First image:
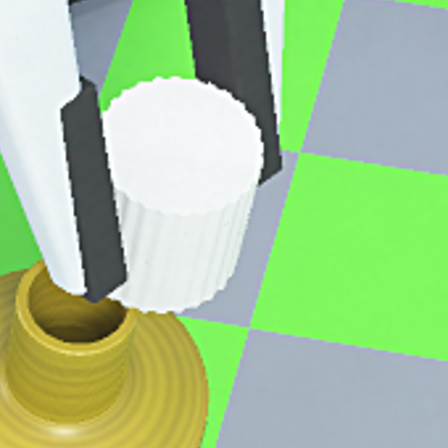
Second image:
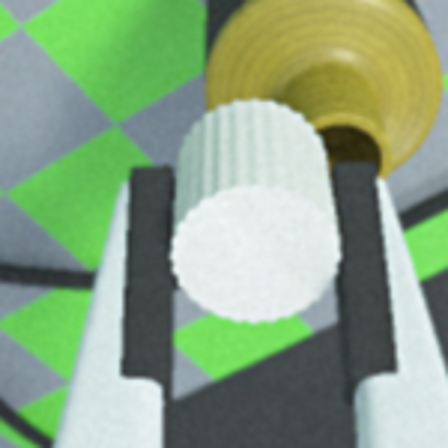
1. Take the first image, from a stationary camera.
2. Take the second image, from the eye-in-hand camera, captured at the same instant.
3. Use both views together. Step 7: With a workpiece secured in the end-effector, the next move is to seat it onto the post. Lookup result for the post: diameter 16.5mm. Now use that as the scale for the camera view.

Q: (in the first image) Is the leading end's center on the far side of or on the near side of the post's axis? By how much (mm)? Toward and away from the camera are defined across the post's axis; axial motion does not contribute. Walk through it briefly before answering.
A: The first image: leading end at [157, 243], post at [78, 300]
The second image: leading end at [251, 165], post at [338, 162]
Let g be the gap along the axis, d the offset away from the first image's camera, and s the offset to the right in the first image
s ≈ 9.0 mm
In the first image it looks 9.1 mm out along the axis: 0.54 g + 0.84 d - 0.02 s = 9.1
In the second image it looks -12.7 mm across the axis (right is positive): -0.89 d - 0.45 s = -12.7
Solving: g = 2.1 mm, d = 9.7 mm
So: 9.7 mm to the far side
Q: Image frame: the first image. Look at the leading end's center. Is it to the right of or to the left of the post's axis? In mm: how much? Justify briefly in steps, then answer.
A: Leading end at [157, 243], post at [78, 300]
Gap along the axis ≈ 2.0 mm
Pushed straight on, it lands at [156, 252]
Its miss has a component of 67.1 px right
Scale that way ≈ 7.46 px/mm
Offset = 67.1 / 7.46 = 9.0 mm
So: 9.0 mm right
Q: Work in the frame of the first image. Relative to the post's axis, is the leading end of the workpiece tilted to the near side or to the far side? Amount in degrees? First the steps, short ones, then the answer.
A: Leading end at [157, 243]
20 mm back along its center line: [177, 158]
If it were straight, that would be at [175, 158]
The difference has a component of 0.2 px to the near side
At about 6.26 px/mm, that's 0.2 / 6.26 = 0.0 mm
Its rear end leans asin(0.0 / 20) = 0° that way
So: 0°
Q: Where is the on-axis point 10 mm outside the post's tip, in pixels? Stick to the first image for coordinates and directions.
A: [85, 258]
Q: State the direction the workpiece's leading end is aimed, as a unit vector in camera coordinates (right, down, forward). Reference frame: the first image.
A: [-0.21, 0.67, 0.72]
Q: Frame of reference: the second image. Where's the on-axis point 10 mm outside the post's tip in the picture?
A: [345, 199]
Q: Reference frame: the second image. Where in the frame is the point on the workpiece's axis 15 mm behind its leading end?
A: [254, 221]
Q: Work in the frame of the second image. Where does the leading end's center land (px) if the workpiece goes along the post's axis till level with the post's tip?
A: [251, 158]
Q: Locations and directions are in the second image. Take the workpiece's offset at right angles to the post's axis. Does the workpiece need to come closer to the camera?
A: No.
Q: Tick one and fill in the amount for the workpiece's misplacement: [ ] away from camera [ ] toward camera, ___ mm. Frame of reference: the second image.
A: Toward camera, 2.6 mm
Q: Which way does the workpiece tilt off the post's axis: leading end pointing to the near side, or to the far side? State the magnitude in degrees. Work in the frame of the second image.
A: 1° to the far side
